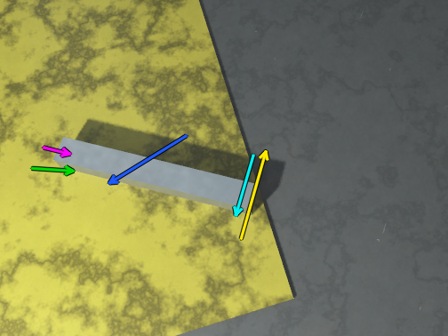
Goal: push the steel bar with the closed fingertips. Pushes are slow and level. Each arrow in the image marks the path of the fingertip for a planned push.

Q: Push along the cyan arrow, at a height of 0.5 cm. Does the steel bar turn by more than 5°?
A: Yes
